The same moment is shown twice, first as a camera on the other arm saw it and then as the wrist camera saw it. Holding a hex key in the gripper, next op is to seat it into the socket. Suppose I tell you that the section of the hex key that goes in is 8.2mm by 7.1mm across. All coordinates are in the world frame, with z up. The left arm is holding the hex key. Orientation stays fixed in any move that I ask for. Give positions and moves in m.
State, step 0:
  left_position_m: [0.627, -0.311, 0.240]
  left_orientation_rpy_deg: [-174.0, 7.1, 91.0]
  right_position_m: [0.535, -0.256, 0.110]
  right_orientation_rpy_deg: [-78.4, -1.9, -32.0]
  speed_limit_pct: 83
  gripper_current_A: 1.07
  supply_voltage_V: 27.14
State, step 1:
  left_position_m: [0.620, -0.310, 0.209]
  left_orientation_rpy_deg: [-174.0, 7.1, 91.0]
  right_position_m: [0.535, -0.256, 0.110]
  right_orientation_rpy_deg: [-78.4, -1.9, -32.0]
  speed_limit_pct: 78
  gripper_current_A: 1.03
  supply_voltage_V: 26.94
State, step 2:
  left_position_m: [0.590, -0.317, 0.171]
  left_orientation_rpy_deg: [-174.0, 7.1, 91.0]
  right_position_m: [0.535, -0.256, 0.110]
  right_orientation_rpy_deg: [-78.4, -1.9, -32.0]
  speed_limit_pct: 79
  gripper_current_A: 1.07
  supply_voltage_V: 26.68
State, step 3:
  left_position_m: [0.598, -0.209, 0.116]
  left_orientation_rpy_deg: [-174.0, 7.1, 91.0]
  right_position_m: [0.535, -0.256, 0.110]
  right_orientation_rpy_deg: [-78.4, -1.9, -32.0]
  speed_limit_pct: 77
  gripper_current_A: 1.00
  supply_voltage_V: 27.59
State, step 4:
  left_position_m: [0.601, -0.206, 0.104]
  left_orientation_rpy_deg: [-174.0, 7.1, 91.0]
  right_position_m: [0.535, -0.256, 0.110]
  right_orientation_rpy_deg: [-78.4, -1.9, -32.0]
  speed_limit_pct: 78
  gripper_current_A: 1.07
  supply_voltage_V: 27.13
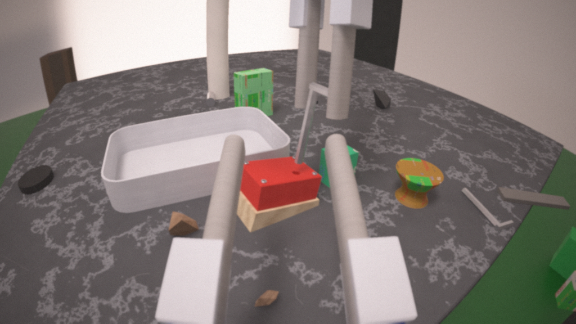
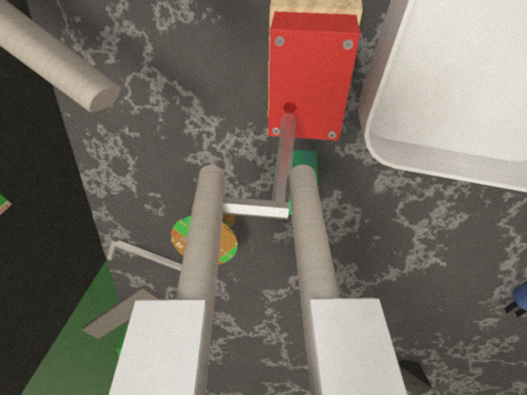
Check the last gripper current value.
1.07 A
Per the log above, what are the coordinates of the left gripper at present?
[0.601, -0.206, 0.104]
